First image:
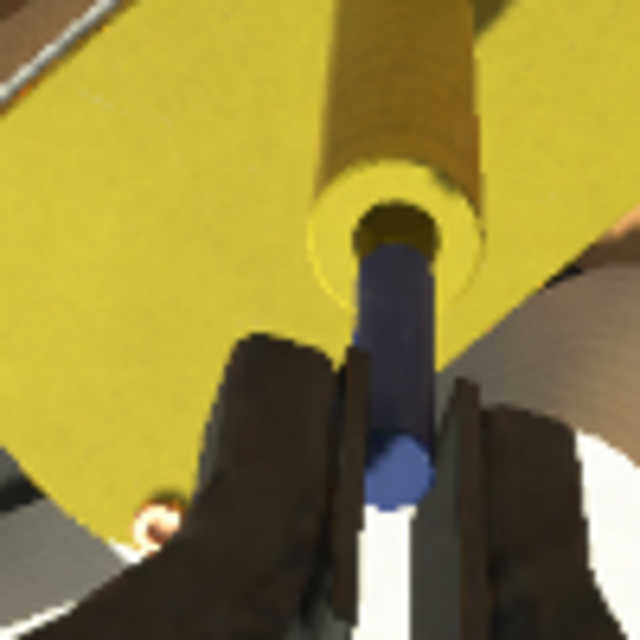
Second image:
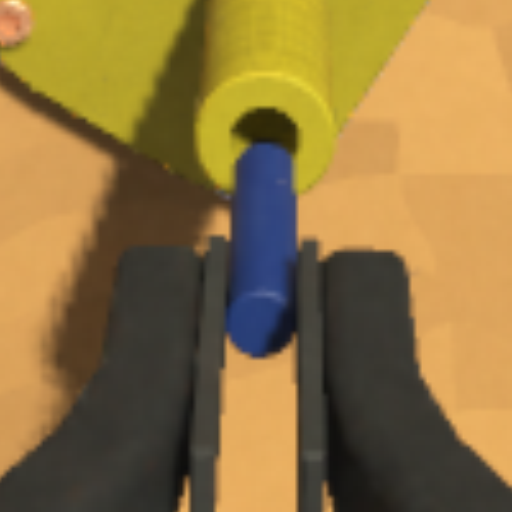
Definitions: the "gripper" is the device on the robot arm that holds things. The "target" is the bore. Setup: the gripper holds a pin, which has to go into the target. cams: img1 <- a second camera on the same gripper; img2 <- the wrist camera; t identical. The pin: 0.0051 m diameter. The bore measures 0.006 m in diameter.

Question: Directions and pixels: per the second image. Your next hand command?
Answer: It's lined up and straight, so push it straight in.
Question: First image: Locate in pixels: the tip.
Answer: (395,279)
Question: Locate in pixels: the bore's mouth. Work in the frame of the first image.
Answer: (396,241)
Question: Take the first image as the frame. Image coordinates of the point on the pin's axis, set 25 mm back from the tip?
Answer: (390,451)
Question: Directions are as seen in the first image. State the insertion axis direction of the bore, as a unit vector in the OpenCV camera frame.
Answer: [-0.01, -0.19, 0.98]
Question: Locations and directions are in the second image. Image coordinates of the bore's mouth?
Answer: (264,140)
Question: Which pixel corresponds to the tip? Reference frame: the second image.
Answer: (264,171)
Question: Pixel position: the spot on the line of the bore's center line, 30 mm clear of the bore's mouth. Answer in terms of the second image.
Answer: (260,298)
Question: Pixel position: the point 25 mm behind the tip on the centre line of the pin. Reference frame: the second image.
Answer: (261,310)
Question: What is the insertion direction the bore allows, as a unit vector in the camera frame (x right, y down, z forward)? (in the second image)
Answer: [-0.01, -0.19, 0.98]
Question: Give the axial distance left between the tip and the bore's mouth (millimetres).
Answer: 6.7 mm
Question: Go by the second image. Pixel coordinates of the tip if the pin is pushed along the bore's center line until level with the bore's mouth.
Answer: (264,140)
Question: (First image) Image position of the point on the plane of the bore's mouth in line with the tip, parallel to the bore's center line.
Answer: (396,240)
